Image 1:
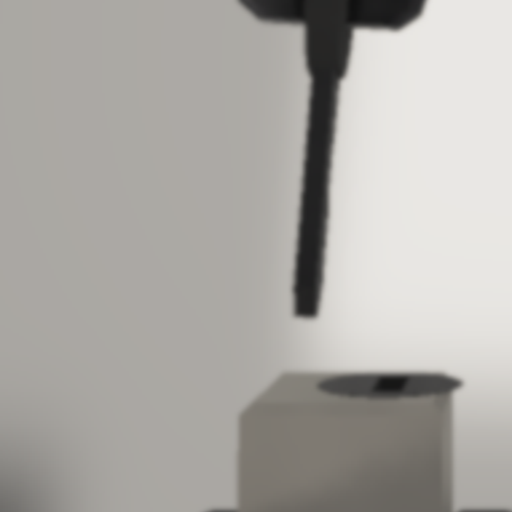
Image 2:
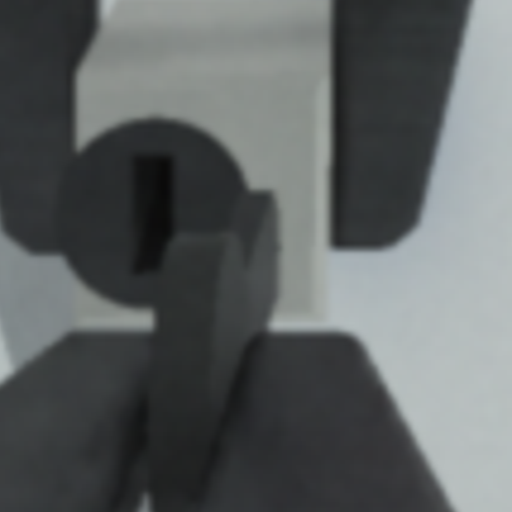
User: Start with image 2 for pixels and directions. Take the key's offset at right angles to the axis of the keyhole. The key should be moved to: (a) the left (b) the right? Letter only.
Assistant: a
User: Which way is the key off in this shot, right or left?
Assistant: It's off to the right.
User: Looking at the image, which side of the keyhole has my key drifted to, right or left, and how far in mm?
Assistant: Right, 7.6 mm
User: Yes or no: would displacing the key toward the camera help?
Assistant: No
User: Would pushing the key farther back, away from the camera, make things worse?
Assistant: No
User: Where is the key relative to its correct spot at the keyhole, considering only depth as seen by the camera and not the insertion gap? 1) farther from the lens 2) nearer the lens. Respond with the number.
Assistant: 2
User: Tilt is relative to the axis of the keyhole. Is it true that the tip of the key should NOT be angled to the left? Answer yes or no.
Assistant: no
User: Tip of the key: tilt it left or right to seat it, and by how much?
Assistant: Left by 4°
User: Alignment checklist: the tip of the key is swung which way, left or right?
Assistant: right
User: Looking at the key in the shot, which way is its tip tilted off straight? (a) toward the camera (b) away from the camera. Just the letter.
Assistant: a
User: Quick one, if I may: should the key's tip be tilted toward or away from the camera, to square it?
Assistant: Away
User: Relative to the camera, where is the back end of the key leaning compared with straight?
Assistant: Away from the camera
